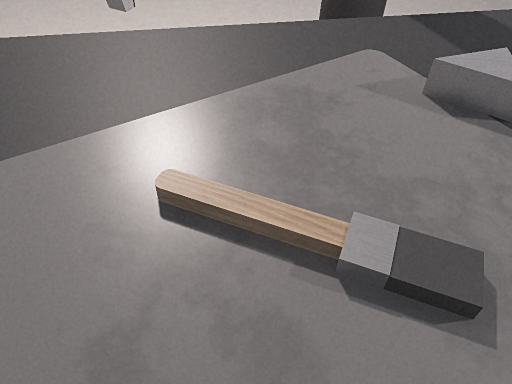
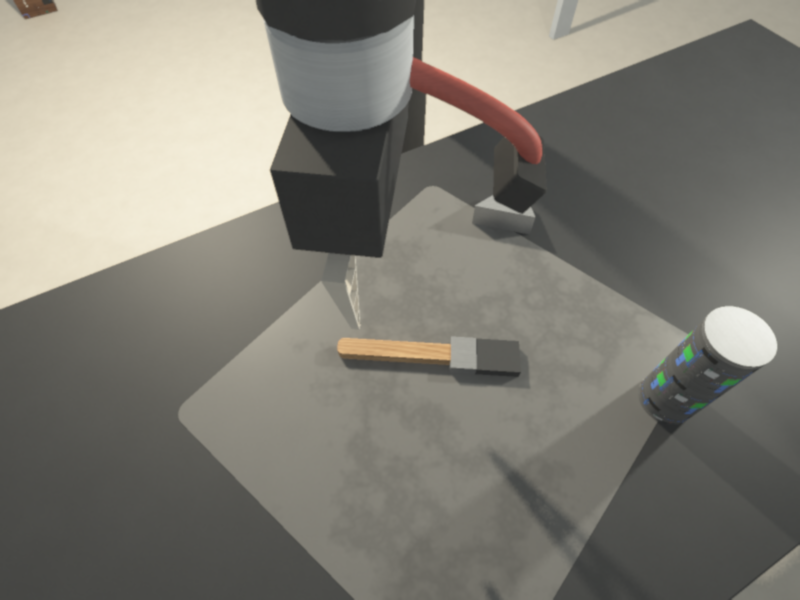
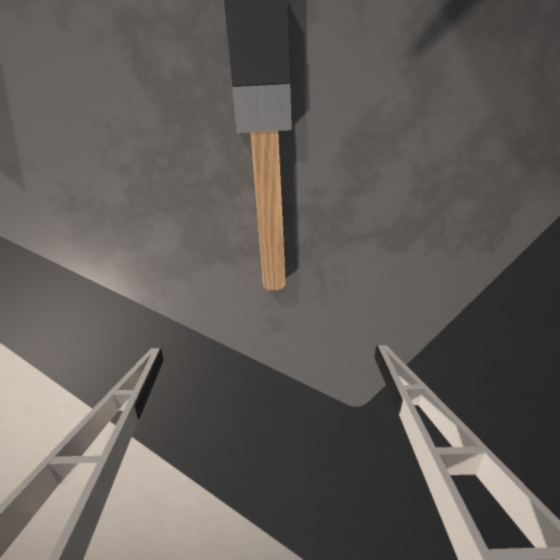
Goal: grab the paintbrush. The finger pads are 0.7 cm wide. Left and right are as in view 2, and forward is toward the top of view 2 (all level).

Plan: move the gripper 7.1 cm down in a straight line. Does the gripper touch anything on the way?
No
